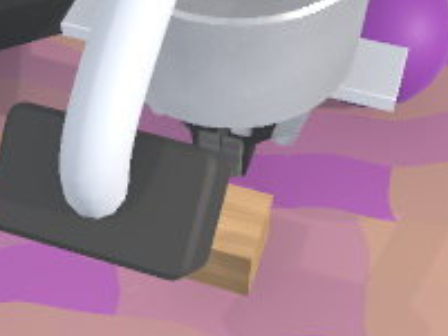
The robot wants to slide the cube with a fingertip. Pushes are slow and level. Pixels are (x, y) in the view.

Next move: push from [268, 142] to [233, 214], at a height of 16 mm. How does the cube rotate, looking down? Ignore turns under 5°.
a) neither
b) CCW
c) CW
a
